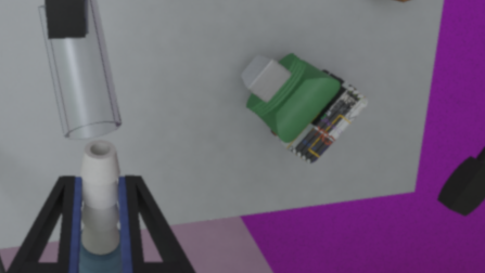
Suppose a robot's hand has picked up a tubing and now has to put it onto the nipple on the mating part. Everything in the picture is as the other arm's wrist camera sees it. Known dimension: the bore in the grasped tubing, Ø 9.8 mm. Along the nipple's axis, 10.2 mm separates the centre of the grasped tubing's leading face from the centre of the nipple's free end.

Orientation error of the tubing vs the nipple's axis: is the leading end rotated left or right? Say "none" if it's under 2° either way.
Right
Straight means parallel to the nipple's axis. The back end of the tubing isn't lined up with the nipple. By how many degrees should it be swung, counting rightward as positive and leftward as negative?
+10.9°
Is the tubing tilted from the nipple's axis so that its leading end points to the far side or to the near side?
Near side
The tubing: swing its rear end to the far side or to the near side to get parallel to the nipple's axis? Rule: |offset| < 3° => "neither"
Near side
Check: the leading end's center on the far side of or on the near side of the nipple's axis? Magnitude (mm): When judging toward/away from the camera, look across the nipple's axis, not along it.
7.9 mm to the near side
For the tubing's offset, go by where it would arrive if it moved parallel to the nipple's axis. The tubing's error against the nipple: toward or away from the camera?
Toward
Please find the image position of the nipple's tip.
(100, 149)
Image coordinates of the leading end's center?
(92, 130)
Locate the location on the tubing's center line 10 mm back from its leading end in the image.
(83, 82)
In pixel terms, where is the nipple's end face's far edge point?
(99, 139)
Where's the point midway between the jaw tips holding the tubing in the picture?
(71, 35)
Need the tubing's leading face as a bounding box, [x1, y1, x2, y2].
[63, 120, 122, 140]
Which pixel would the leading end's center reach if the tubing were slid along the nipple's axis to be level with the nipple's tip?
(93, 171)
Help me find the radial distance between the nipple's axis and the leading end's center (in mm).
8.1
